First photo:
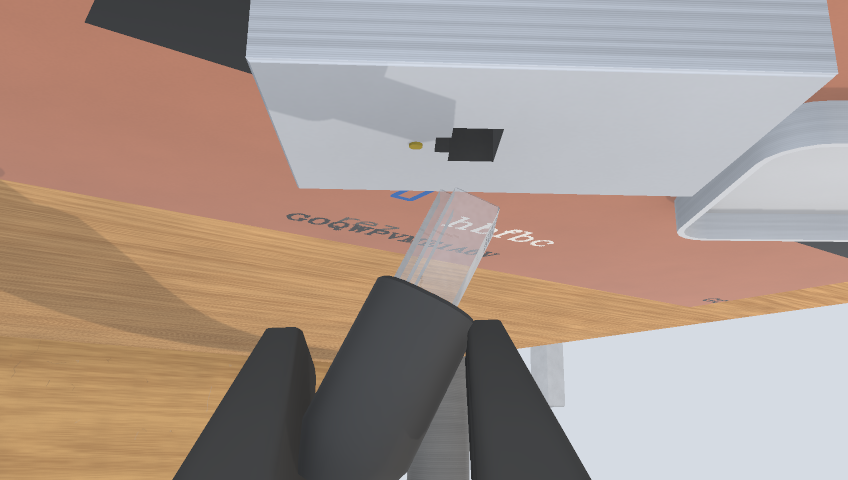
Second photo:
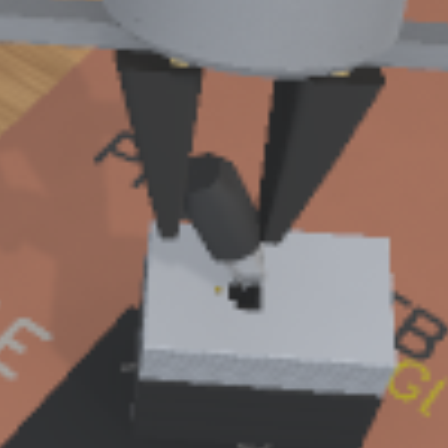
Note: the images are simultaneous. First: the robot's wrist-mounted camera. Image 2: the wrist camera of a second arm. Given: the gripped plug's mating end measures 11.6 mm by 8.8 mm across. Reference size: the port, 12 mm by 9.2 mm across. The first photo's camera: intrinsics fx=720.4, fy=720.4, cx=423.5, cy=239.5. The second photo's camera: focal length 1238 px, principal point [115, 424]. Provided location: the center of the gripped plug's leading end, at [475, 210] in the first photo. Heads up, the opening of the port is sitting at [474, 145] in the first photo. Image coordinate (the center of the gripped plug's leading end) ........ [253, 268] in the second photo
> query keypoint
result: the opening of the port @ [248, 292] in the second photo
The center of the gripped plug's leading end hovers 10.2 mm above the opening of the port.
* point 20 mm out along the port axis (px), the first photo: [475, 279]
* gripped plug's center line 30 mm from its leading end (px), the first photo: [376, 405]
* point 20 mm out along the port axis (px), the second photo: [258, 249]
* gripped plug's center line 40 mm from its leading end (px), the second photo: [202, 176]
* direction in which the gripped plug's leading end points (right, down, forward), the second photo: [0.40, 0.47, 0.79]
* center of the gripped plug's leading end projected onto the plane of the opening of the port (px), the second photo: [248, 290]
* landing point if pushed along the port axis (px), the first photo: [475, 143]
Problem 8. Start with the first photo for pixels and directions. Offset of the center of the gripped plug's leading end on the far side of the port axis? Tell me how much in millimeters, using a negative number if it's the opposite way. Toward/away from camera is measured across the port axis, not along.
-0.8
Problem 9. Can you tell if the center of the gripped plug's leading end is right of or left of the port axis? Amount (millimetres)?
right, 0.1 mm
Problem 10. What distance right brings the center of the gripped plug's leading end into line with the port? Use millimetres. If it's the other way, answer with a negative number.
-0.1
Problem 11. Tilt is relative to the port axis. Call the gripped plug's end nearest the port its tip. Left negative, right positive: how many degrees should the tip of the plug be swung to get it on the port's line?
-26°
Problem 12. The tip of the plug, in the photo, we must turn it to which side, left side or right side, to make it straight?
left
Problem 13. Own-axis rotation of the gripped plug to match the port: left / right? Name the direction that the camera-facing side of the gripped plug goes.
right
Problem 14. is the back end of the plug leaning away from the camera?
no
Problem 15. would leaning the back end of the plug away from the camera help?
yes
